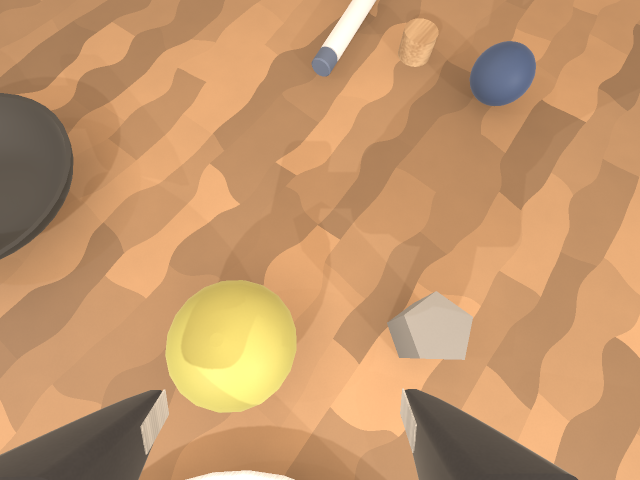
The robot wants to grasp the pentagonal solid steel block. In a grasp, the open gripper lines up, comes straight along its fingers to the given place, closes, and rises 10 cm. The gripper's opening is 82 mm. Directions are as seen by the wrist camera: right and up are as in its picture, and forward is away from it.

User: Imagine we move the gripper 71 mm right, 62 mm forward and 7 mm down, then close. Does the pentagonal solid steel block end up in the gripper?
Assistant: Yes.
